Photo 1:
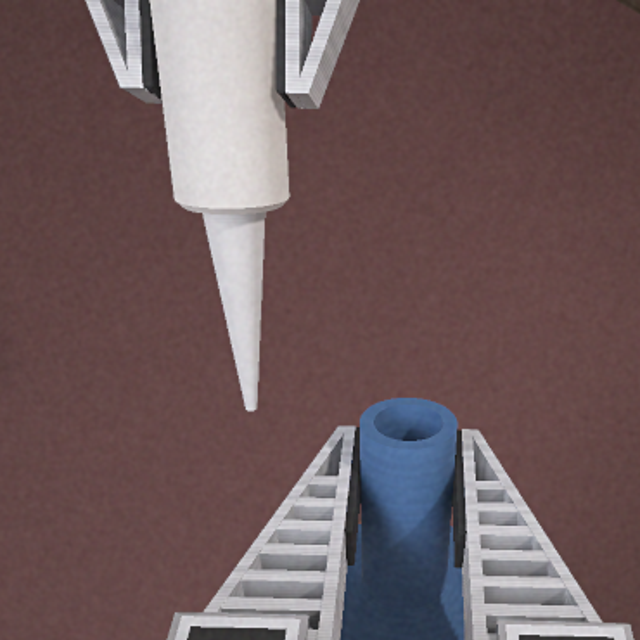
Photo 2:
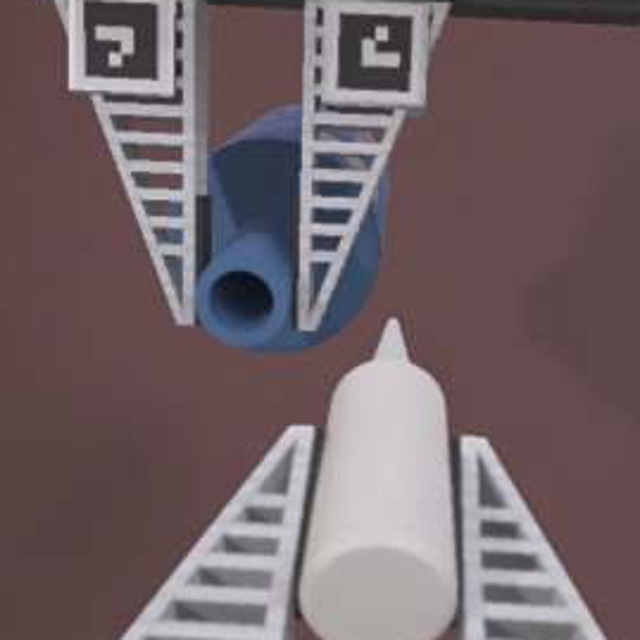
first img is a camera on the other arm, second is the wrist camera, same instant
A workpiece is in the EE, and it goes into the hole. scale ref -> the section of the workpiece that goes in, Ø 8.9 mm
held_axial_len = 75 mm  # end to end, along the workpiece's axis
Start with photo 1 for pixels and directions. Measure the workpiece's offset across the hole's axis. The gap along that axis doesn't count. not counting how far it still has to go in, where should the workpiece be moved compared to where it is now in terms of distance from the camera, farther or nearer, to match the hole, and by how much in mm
nearer, 5.8 mm
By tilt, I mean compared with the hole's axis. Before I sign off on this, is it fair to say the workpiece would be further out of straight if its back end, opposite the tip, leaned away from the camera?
Yes
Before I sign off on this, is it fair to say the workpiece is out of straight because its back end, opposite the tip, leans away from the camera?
Yes
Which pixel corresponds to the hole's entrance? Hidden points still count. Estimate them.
(408, 422)
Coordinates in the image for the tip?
(251, 408)
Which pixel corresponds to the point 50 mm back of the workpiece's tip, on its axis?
(221, 63)
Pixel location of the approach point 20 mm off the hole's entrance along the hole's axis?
(411, 303)
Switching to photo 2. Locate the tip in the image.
(392, 323)
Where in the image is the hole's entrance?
(241, 302)
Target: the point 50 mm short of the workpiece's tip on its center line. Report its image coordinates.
(385, 474)
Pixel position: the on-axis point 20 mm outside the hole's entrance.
(218, 339)
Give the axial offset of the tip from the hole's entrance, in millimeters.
0.2 mm
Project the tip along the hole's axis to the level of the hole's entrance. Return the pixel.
(393, 323)
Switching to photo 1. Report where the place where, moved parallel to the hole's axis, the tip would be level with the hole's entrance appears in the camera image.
(251, 409)
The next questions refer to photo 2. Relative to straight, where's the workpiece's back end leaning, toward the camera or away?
It's leaning away from the camera.
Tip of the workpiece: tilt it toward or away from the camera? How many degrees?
Away, 4°
